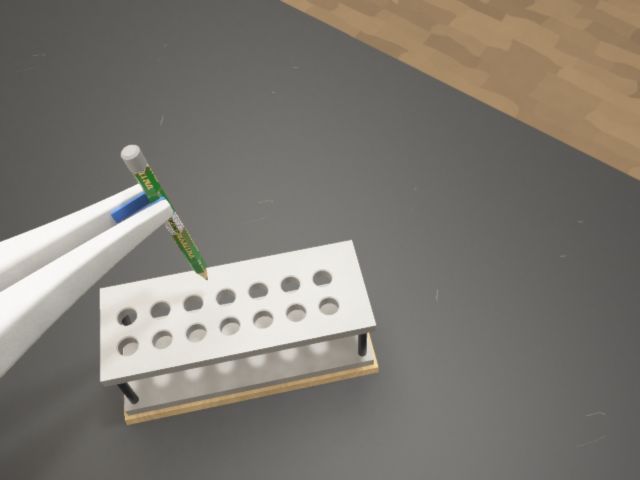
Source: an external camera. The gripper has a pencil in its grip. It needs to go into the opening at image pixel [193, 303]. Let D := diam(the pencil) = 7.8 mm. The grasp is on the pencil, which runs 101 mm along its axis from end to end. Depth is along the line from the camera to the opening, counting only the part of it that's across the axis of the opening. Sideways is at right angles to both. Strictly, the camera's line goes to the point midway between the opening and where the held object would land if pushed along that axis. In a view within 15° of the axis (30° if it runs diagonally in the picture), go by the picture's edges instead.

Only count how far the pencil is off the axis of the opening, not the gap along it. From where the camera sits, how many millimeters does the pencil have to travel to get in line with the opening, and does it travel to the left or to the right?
11 mm, to the left
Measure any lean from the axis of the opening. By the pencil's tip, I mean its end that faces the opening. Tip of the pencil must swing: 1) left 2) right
1
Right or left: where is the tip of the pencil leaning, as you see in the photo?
right
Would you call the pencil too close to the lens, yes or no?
No
